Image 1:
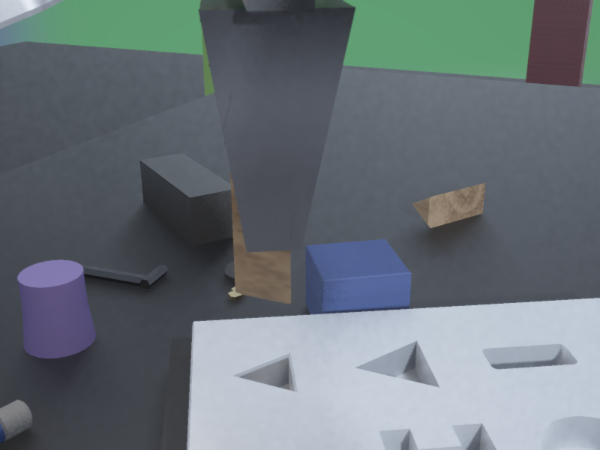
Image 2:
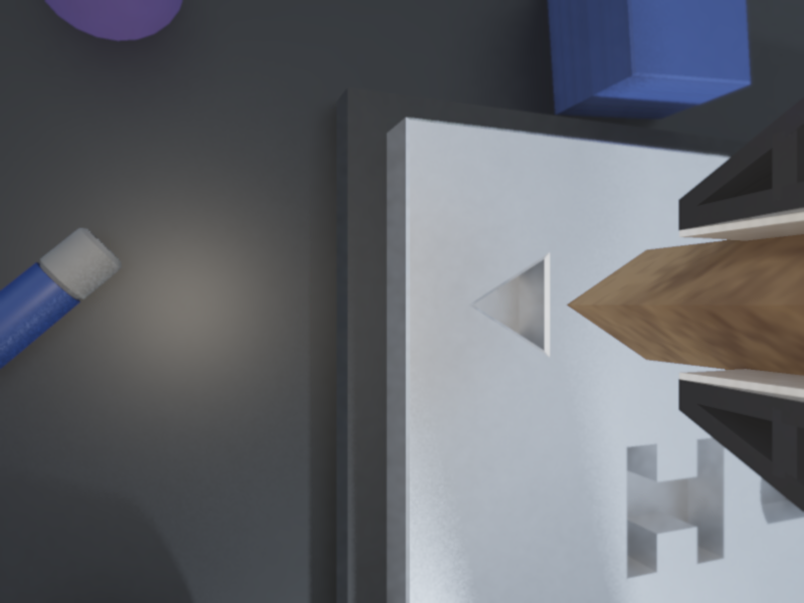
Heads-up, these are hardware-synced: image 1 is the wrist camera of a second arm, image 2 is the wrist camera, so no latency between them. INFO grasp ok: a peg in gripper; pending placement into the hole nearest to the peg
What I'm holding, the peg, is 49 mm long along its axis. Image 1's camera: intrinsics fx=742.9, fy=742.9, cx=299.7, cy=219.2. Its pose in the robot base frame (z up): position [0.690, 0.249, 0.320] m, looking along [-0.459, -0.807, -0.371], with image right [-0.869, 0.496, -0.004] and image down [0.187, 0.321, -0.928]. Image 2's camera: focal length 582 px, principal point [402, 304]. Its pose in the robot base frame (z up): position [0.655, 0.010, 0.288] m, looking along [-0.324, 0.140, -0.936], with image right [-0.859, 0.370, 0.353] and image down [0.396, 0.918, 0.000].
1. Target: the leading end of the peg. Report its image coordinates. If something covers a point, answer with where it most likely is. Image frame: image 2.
[616, 304]
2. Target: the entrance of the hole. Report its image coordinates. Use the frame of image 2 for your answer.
[523, 304]
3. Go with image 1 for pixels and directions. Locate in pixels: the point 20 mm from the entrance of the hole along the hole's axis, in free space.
[272, 325]
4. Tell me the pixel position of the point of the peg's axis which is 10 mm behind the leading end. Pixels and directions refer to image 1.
[270, 267]
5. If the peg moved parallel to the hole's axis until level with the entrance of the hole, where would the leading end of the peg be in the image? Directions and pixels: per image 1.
[272, 373]
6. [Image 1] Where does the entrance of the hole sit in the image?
[273, 373]
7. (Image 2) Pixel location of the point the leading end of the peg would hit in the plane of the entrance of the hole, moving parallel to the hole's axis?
[521, 304]
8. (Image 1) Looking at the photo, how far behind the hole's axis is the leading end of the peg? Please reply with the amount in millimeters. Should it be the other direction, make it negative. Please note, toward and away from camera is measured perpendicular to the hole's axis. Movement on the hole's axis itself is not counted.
0.0
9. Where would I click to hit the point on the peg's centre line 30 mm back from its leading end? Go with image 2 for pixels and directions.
[761, 304]
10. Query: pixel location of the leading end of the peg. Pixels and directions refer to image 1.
[270, 292]
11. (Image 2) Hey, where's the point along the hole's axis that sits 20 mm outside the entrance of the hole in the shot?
[574, 304]
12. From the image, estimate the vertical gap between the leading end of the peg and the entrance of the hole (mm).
33.3 mm
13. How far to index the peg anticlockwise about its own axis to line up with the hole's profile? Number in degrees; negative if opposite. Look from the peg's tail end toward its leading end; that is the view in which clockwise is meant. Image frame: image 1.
0
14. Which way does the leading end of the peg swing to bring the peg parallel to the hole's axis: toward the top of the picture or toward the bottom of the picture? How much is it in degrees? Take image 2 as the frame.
0°
